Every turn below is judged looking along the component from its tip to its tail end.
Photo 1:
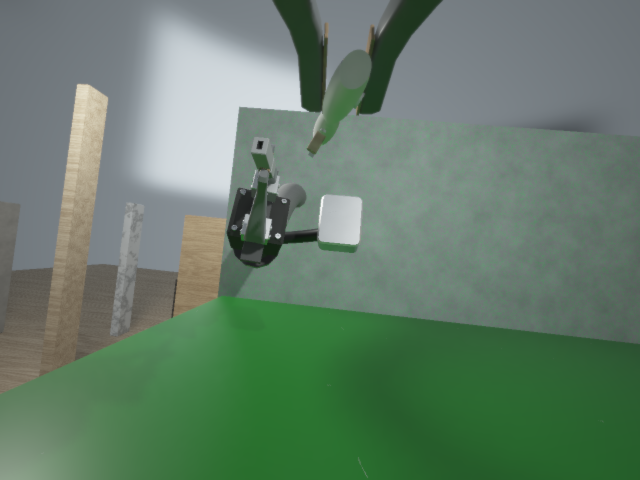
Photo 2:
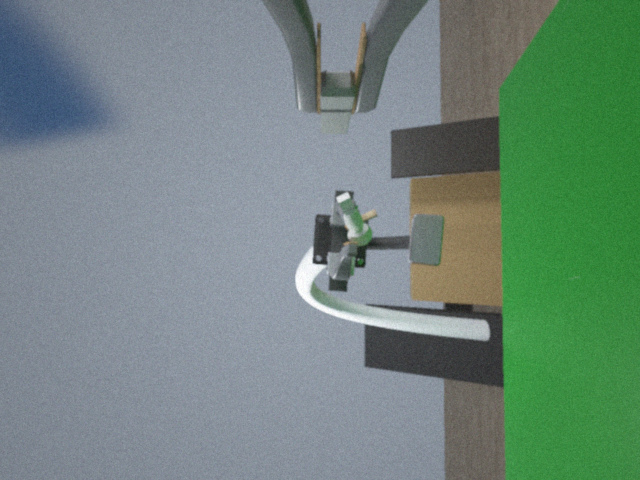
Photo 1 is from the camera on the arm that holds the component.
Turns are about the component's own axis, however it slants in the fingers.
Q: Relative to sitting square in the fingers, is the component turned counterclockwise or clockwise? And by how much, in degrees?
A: counterclockwise, 28°

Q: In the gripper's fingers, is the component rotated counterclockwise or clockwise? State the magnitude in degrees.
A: counterclockwise, 28°
